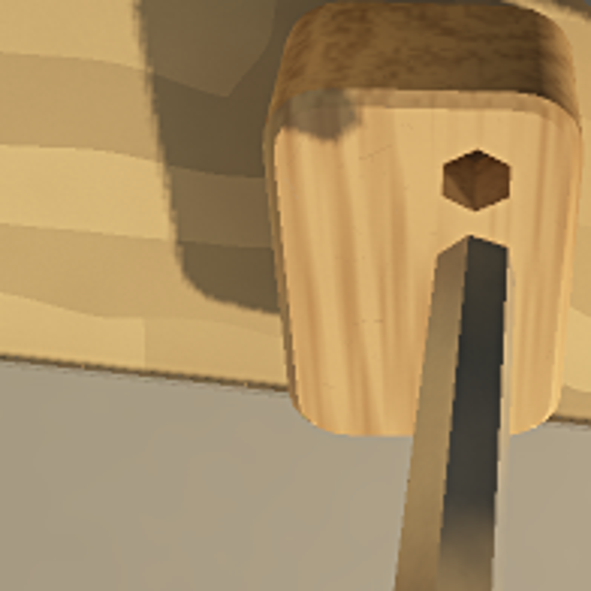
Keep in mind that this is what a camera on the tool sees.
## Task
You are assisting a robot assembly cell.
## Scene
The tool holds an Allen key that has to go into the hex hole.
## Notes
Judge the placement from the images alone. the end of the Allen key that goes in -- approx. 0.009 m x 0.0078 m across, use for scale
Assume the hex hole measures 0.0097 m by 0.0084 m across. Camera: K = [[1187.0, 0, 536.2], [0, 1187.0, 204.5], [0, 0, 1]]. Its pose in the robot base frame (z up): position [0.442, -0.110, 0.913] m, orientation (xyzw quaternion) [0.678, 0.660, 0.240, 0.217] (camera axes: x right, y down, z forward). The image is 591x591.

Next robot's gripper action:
Swing the Allen key's tail end 3° to the right and 3° away from the viewer, pivoting on its tip. Twist it 12° clockwise, as seen from its tail end. Shift the Allen key 3.3 mm away from the viewer. Then slide it straight in.

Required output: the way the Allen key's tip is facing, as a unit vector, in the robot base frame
[0.05, 0.05, -1.00]

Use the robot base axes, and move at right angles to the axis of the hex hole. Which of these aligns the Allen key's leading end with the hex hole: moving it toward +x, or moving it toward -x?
+x

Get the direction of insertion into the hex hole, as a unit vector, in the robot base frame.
[0.00, 0.00, -1.00]
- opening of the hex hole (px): (476, 181)
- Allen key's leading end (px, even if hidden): (476, 264)
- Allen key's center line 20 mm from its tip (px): (465, 393)
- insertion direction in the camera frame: [-0.04, -0.61, 0.79]
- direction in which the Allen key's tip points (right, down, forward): [0.01, -0.57, 0.82]
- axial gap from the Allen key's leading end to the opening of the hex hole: 19.6 mm
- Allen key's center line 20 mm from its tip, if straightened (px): (476, 401)
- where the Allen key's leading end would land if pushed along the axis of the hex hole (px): (476, 159)
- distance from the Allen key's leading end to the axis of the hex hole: 3.3 mm
